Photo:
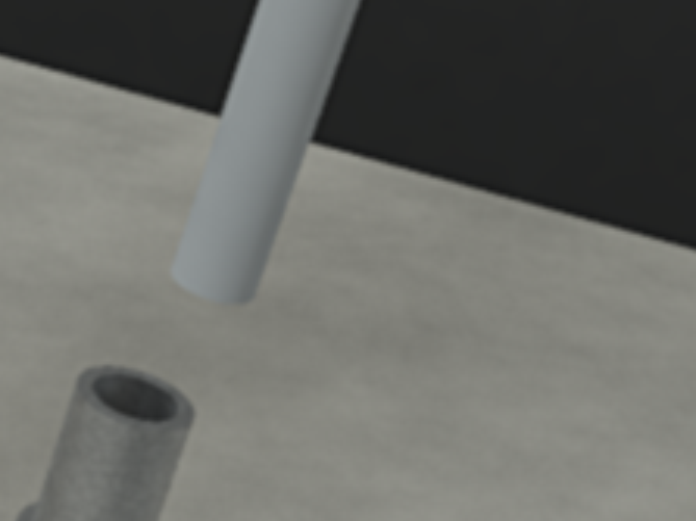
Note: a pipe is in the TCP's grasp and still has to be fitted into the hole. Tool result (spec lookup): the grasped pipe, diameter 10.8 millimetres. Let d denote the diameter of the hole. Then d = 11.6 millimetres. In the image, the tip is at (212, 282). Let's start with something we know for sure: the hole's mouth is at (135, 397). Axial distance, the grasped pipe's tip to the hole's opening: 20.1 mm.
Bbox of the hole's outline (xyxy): [92, 374, 178, 422]
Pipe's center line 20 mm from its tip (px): (262, 136)
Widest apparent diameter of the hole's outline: 90 px
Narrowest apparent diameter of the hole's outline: 40 px
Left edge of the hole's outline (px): (92, 383)
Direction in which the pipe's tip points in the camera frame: [-0.24, 0.87, 0.43]
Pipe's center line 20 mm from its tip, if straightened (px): (262, 136)
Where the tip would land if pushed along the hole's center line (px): (165, 419)

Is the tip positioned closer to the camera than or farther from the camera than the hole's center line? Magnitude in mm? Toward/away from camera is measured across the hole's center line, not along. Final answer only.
3 mm closer

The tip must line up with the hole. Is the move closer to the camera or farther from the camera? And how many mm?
3 mm farther

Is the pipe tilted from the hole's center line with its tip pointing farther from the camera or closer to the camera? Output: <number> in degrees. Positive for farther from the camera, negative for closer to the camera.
0
